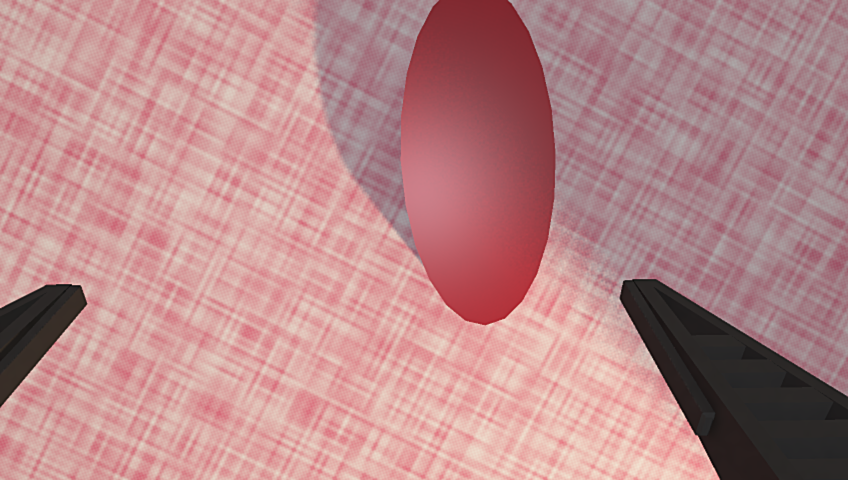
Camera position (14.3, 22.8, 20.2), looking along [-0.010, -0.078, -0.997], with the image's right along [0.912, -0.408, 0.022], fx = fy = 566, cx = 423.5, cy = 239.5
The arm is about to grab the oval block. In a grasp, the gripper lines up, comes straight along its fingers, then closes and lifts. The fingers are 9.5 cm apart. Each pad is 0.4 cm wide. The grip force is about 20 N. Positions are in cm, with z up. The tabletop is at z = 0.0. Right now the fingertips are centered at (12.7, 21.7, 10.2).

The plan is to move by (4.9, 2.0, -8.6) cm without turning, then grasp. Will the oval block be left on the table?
No

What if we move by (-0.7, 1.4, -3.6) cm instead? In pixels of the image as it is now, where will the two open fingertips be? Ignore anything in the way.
(120, 225) and (517, 222)

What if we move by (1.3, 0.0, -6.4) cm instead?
(254, 237) and (580, 234)
